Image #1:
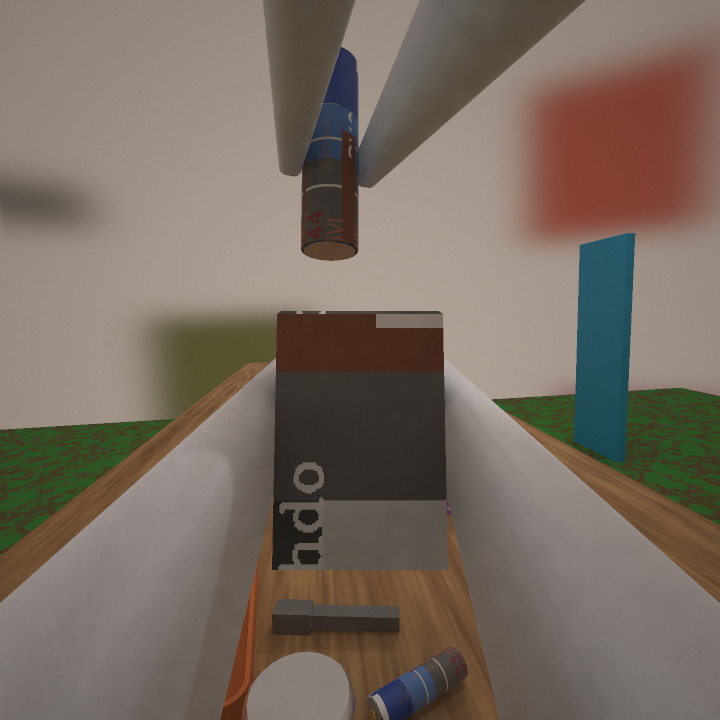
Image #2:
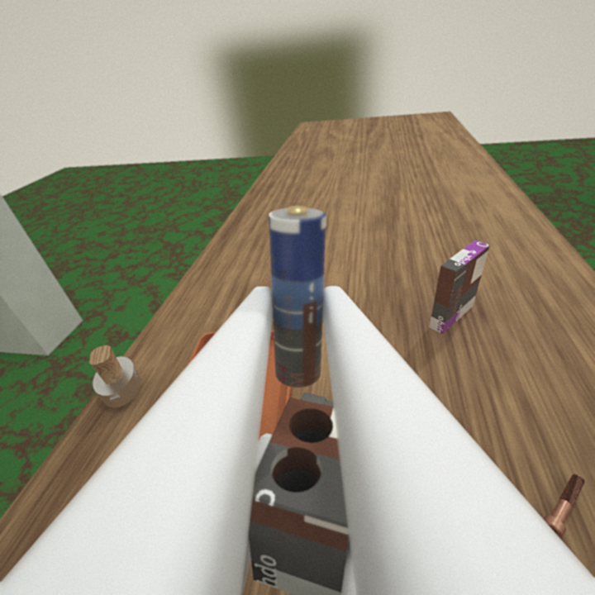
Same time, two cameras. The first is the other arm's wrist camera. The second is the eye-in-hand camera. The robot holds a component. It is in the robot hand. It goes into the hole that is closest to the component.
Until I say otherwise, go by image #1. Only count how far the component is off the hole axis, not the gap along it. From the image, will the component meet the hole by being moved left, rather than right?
No
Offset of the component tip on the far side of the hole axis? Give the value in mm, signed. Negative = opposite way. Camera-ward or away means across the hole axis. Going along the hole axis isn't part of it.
-0.1
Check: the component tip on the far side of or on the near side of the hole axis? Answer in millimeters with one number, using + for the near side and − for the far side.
0.1
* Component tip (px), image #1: (329, 252)
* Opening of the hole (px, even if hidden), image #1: (347, 336)
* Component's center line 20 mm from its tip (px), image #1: (330, 175)
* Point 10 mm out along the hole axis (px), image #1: (347, 296)
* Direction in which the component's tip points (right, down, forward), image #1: [0.00, 1.00, -0.10]
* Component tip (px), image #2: (297, 373)
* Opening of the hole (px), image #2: (311, 424)
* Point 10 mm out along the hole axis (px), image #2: (311, 402)
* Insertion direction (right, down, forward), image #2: [0.00, 0.90, 0.44]
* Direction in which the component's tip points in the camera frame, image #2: [0.00, 0.90, 0.44]
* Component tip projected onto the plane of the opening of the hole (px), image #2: (298, 422)
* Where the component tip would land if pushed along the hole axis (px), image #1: (329, 335)
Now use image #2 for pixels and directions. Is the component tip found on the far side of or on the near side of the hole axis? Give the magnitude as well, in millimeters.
0.8 mm to the far side
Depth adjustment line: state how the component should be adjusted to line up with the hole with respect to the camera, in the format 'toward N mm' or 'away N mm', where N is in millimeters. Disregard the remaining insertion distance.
toward 0.8 mm
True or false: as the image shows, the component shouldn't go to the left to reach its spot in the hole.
True
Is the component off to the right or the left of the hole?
It's off to the left.
